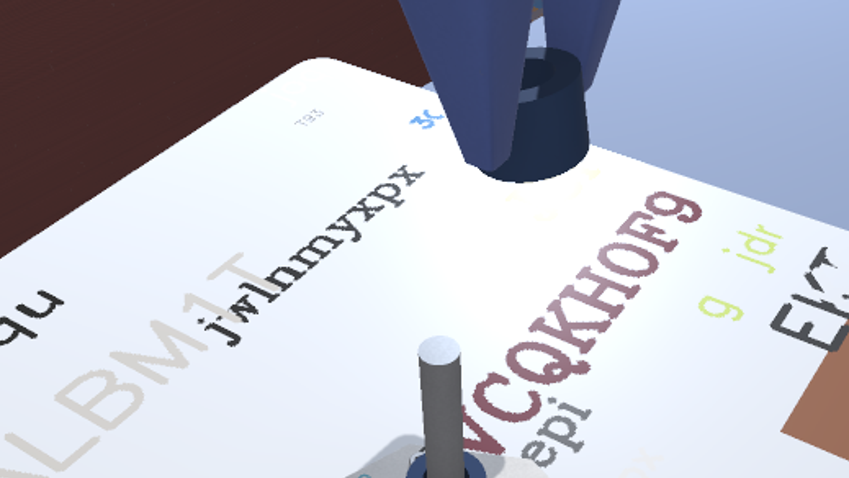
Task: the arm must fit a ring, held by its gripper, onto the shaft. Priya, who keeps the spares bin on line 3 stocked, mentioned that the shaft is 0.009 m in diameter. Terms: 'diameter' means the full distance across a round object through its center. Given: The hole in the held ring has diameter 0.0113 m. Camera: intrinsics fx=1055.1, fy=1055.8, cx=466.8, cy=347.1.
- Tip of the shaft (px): (439,350)
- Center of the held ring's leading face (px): (532,152)
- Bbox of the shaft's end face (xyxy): [418, 335, 460, 365]
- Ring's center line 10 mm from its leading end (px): (524,99)
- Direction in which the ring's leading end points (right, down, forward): [0.17, 0.76, 0.63]
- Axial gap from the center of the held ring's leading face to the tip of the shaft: 55.3 mm
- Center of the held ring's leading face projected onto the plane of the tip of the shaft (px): (526,381)
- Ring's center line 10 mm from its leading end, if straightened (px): (533,100)
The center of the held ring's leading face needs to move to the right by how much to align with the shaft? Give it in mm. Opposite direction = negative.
-18.0
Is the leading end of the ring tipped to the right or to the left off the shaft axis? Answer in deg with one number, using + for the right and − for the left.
+9
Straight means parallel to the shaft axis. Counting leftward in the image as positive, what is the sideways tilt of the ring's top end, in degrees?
9°
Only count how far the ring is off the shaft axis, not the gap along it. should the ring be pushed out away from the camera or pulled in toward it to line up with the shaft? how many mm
pushed out away from the camera, 9.7 mm
